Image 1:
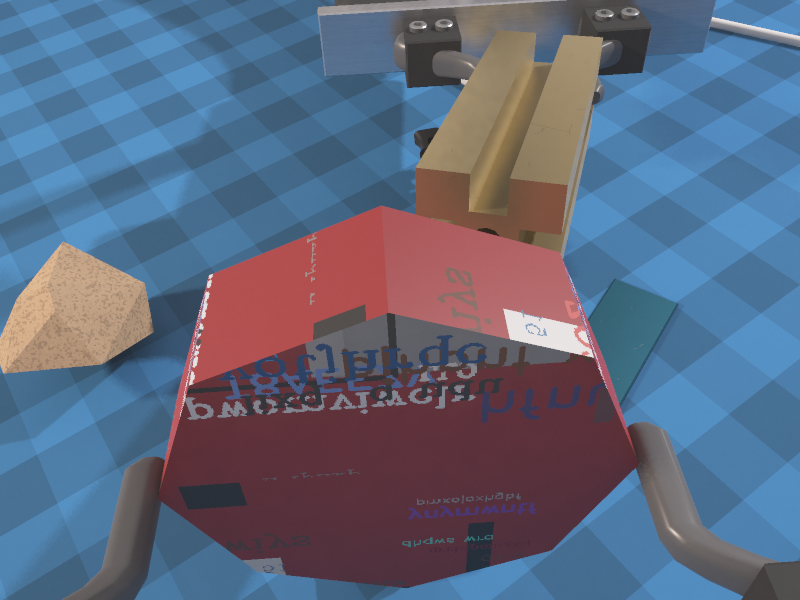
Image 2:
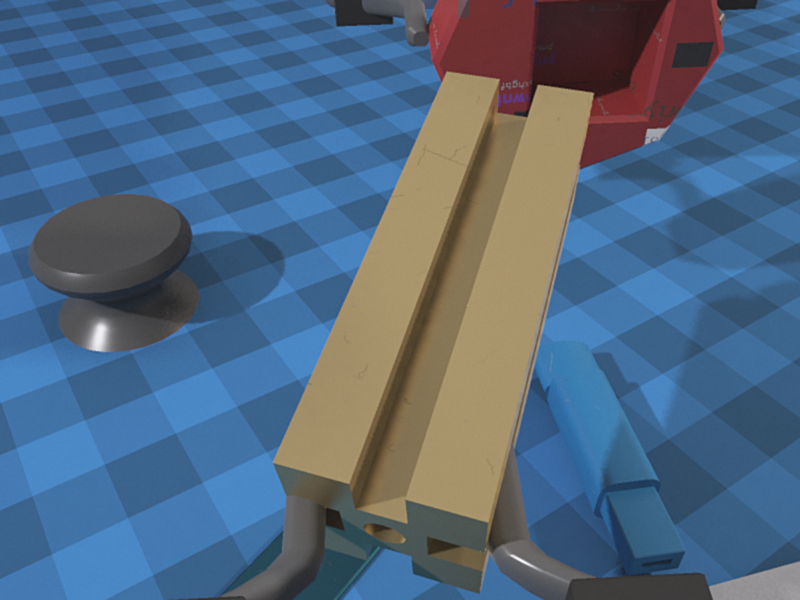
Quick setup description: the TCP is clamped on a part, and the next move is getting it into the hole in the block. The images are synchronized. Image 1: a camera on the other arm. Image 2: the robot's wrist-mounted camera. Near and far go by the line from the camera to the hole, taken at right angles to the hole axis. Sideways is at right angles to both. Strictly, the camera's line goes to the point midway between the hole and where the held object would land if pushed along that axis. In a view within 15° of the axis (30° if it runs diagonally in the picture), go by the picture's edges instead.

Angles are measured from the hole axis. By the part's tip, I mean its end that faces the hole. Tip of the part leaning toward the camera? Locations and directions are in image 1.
Yes
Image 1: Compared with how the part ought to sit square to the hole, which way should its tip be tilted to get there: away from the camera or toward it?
Away from the camera
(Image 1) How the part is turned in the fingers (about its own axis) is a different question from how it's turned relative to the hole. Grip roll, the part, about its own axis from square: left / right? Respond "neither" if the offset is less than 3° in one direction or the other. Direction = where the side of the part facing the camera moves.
neither
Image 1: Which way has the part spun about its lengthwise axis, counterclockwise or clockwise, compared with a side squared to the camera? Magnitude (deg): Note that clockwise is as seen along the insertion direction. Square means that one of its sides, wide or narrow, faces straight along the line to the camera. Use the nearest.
clockwise, 15°
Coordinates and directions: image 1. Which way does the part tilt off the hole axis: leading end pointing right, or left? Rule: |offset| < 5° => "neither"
left
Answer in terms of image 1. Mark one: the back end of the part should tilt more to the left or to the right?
left
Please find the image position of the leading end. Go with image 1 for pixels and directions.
(486, 241)
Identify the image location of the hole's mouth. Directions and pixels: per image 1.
(367, 378)
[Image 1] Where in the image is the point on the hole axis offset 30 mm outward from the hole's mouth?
(363, 264)
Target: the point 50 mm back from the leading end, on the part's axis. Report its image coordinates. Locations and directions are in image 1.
(523, 141)
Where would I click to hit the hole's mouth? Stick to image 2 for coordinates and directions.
(595, 65)
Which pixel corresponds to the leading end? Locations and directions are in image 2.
(513, 140)
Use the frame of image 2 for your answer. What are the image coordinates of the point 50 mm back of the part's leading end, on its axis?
(454, 318)
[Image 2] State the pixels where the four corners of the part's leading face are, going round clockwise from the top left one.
(446, 71), (593, 93), (573, 201), (446, 179)
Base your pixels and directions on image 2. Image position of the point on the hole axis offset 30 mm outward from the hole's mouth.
(625, 129)
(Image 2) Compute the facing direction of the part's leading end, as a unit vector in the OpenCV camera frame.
[0.30, -0.76, 0.58]
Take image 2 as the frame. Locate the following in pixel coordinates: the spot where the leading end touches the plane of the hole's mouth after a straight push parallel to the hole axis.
(494, 66)
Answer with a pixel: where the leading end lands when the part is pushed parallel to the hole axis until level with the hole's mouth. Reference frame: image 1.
(513, 365)
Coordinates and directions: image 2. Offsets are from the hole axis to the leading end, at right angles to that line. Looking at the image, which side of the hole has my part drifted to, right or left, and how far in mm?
Left, 23.0 mm
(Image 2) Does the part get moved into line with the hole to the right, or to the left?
right
